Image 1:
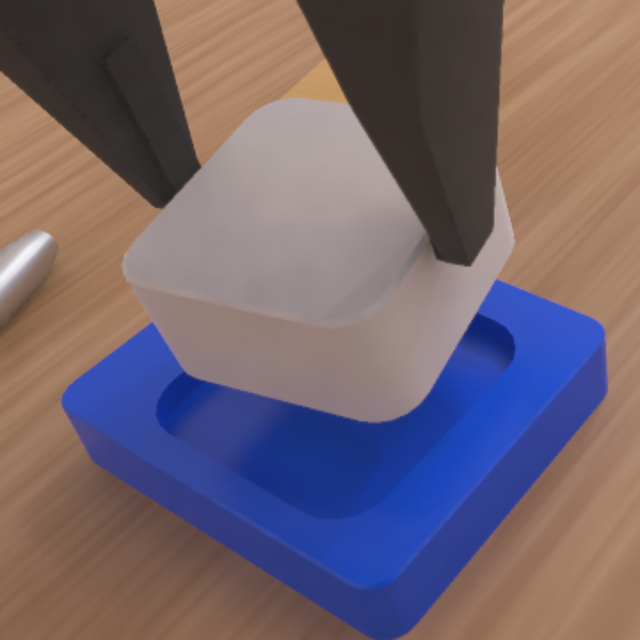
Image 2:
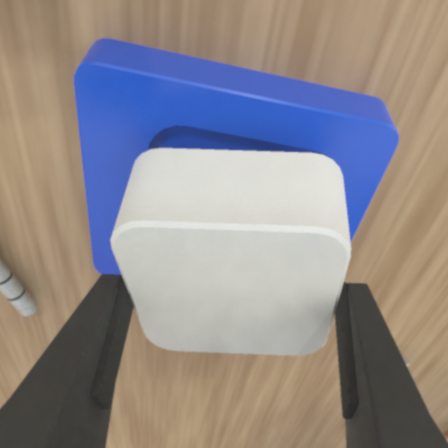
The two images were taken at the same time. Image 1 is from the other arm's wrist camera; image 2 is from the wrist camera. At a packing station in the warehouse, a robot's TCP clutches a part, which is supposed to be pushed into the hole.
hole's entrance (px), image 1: (338, 374)
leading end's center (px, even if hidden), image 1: (352, 297)
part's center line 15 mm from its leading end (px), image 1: (322, 228)
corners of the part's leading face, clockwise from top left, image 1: (310, 192), (523, 229), (404, 430), (169, 369)
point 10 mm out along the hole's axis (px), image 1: (325, 329)
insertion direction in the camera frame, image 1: [0.06, 0.75, 0.66]
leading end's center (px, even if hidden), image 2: (239, 229)
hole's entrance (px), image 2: (235, 220)
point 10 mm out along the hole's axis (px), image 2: (234, 245)
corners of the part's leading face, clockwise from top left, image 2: (130, 148), (344, 155), (317, 288), (165, 282)
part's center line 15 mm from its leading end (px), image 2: (235, 279)
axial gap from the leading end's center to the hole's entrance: 11.7 mm
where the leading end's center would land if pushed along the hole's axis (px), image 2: (239, 200)
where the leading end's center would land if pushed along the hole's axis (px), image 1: (365, 350)
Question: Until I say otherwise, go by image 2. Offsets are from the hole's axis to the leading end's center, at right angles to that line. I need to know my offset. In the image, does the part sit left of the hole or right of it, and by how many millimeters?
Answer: Right of it, 1.1 mm
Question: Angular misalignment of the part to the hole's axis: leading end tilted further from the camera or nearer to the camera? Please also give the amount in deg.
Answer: nearer, 6°
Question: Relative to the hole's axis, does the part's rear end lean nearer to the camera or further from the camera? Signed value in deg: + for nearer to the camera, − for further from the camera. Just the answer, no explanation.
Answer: -6
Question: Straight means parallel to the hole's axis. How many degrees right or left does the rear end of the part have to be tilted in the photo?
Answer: 3° right.
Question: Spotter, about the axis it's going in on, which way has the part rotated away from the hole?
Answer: Counterclockwise
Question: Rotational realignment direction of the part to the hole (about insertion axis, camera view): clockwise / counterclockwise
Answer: clockwise
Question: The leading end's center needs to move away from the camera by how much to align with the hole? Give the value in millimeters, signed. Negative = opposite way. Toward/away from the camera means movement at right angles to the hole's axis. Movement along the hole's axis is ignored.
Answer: +6.4
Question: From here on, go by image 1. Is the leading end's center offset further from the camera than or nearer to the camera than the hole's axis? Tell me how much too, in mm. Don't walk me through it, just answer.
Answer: further, 3.9 mm
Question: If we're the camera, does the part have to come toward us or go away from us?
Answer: toward us
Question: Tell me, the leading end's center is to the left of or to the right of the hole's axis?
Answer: right
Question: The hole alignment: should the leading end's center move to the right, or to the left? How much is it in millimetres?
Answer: left, 5.2 mm
